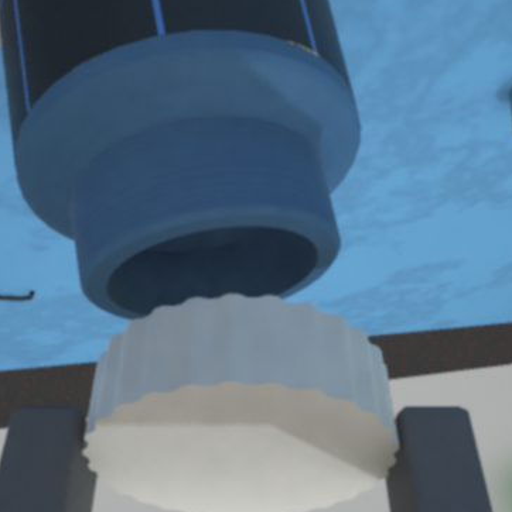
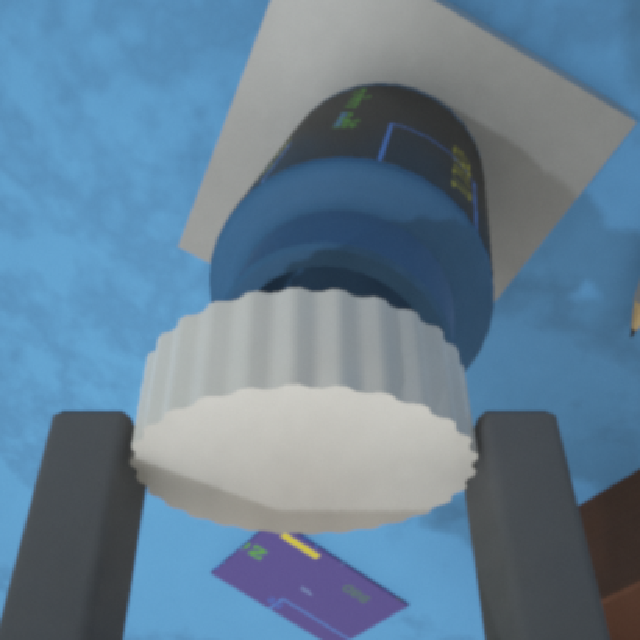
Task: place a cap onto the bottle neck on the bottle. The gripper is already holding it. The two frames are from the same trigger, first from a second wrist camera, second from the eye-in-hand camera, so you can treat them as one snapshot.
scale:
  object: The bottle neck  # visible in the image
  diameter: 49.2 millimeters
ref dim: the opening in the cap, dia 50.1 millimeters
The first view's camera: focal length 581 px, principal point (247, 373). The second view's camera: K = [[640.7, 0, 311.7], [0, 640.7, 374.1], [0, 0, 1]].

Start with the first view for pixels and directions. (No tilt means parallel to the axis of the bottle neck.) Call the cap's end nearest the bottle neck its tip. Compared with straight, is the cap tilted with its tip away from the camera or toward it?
It's tilted with its tip away from the camera.
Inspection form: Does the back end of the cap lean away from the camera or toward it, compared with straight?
The back end leans 21.2° toward the camera.
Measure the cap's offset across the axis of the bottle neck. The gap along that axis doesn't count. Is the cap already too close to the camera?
No
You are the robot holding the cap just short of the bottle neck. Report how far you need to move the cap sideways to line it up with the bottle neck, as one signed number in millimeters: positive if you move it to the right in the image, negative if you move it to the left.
-1 mm
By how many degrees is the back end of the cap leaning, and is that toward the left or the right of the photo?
9.6°, toward the left.
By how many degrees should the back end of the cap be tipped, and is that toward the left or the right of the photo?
9.6°, toward the right.
